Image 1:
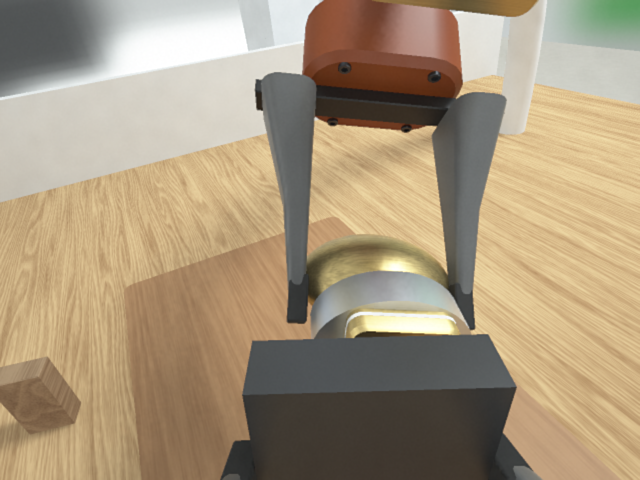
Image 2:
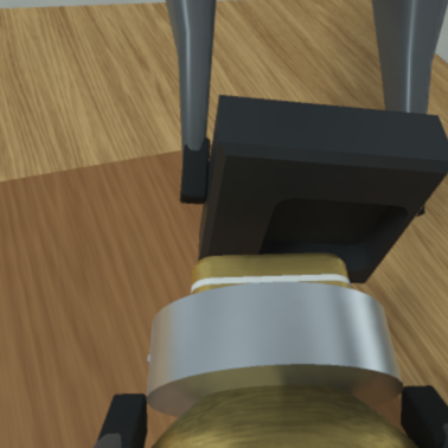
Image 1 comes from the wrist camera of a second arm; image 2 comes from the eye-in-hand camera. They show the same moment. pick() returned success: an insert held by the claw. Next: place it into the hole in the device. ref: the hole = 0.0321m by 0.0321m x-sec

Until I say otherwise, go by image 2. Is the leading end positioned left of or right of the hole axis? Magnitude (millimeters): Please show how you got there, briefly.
Leading end at (264, 288), hole at (327, 238)
Gap along the axis ≈ 15.0 mm
Pushed straight in, it lands at (261, 232)
Its miss has a component of 64.5 px left
Scale that way ≈ 4.02 px/mm
Offset = 64.5 / 4.02 = 16.0 mm
=> 16.0 mm left
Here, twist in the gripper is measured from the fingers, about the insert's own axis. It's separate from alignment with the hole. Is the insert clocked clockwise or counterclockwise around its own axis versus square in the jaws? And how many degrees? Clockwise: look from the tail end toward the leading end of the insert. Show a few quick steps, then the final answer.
Across its leading end, its midline runs from (198, 290) to (330, 286)
Square in the fingers, that would run from (198, 290) to (330, 286)
So it's rolled about 0°
=> 0 degrees
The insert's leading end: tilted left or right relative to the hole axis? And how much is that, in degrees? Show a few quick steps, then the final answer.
Leading end at (264, 288)
20 mm back along its center line: (273, 380)
If it were straight, that would be at (269, 381)
The difference has a component of 3.5 px right
At about 4.98 px/mm, that's 3.5 / 4.98 = 0.7 mm
Its tail end leans asin(0.7 / 20) = 2° that way, so its leading end points left
=> 2 degrees left
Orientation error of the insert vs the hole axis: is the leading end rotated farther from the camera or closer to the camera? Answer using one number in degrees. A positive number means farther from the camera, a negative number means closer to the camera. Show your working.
If it were straight, the insert would be seen about 64° from end-on
It's seen about 64° from end-on
Its tail end leans 64 - 64 = 0°
=> 0
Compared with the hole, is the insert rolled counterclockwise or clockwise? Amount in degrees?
7 degrees counterclockwise
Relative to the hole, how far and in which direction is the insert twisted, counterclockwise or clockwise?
It's twisted 7° counterclockwise.
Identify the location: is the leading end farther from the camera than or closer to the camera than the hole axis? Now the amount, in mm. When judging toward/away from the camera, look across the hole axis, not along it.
5.7 mm closer
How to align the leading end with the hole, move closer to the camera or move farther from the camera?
farther
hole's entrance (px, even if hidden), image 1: (342, 421)
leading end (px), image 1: (398, 371)
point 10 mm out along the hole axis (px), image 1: (340, 389)
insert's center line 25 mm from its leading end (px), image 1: (382, 313)
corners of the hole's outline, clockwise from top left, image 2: (278, 196), (414, 206), (366, 272), (254, 265)
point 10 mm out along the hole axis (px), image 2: (333, 274)
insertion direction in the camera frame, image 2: [0.00, -0.76, 0.65]
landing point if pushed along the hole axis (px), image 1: (409, 417)
